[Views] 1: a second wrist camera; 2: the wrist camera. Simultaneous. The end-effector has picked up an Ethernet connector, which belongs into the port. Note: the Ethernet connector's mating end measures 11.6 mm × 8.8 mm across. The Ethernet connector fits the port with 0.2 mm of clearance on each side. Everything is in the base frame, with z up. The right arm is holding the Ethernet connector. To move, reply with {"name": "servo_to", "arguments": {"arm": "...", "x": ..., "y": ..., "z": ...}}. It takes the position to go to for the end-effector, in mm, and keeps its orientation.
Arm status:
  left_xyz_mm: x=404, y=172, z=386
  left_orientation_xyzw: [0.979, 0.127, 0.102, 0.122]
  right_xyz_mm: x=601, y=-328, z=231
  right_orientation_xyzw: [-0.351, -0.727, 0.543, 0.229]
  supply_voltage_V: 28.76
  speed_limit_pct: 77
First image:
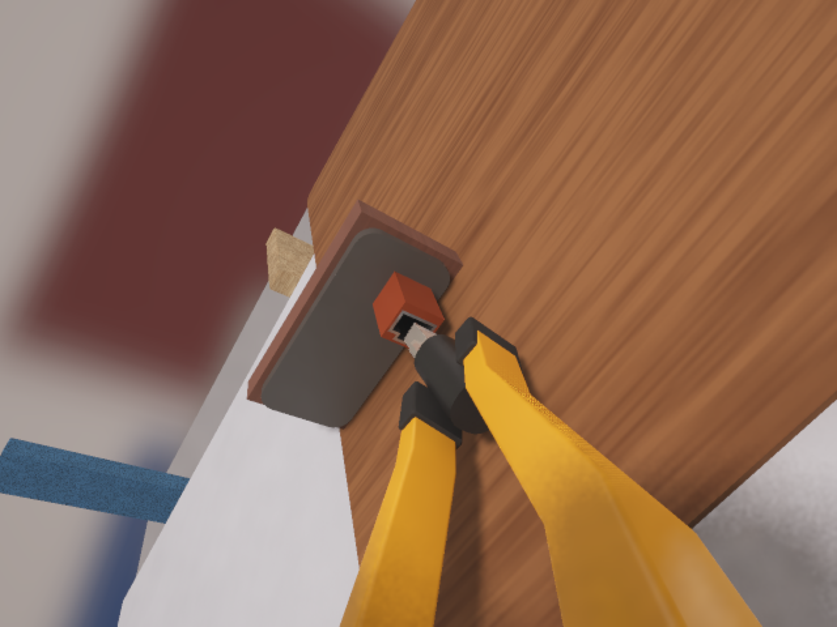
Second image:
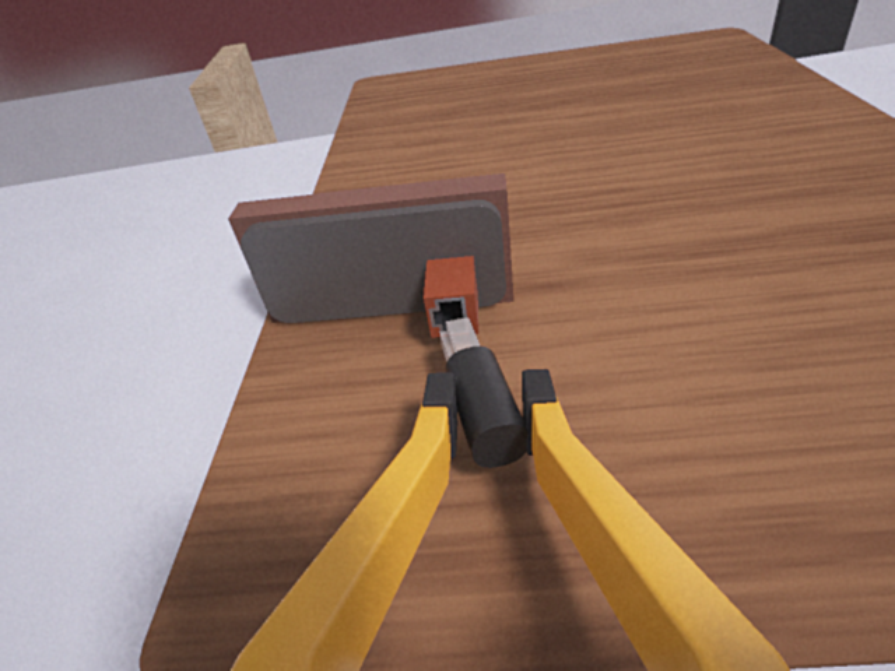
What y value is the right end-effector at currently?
-328
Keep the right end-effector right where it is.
{"name": "servo_to", "arguments": {"arm": "right", "x": 601, "y": -328, "z": 231}}
